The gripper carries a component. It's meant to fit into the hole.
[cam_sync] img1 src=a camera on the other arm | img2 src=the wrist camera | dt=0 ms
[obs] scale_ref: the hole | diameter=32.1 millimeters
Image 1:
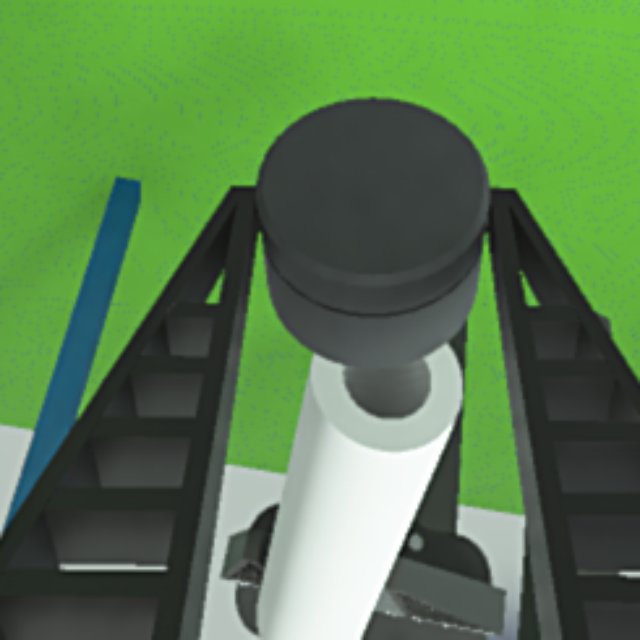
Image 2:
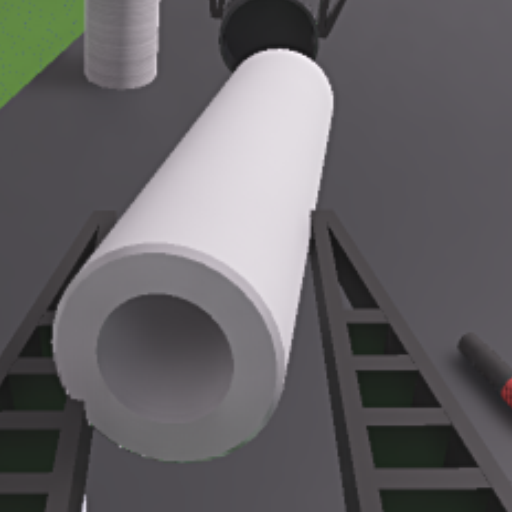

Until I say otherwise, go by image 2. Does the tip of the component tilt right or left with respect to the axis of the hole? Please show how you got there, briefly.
Tip at (279, 102)
50 mm back along its center line: (255, 156)
If it were straight, that would be at (286, 172)
The difference has a component of 29.6 px left
At about 4.33 px/mm, that's 29.6 / 4.33 = 6.8 mm
Its rear end leans asin(6.8 / 50) = 8° that way, so its tip points right
Answer: Right

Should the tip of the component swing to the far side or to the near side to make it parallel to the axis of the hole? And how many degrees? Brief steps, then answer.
Tip at (279, 102)
50 mm back along its center line: (255, 156)
If it were straight, that would be at (286, 172)
The difference has a component of 18.1 px to the near side
At about 4.03 px/mm, that's 18.1 / 4.03 = 4.5 mm
Its rear end leans asin(4.5 / 50) = 5° that way, so its tip points to the far side
Answer: 5° to the near side

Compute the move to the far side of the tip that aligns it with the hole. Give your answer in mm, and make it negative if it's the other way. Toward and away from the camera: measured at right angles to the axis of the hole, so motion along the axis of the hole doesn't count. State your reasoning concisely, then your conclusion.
Image 2: tip at (279, 102), hole at (268, 41)
Image 1: tip at (387, 376), hole at (372, 269)
Let g be the gap along the axis, d the offset away from image 2's camera, and s the offset to the right in image 2
s ≈ 1.5 mm
In image 2 it looks 17.9 mm out along the axis: 0.25 g + 0.97 d - 0.01 s = 17.9
In image 1 it looks 21.1 mm out along the axis: 0.54 g - 0.81 d + 0.24 s = 21.1
Solving: g = 47.7 mm, d = 6.2 mm
Answer: -6.2
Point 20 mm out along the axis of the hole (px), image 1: (372, 331)
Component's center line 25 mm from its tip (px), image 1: (368, 435)
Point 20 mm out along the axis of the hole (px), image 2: (270, 56)
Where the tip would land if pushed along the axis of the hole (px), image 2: (274, 57)
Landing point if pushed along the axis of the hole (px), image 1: (391, 241)

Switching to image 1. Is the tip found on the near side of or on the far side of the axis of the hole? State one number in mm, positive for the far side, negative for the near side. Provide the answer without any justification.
5.6

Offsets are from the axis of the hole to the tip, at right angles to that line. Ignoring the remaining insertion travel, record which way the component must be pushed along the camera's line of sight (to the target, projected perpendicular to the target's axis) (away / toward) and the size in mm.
Toward, 5.6 mm

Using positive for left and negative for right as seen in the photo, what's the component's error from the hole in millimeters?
-3.0 mm
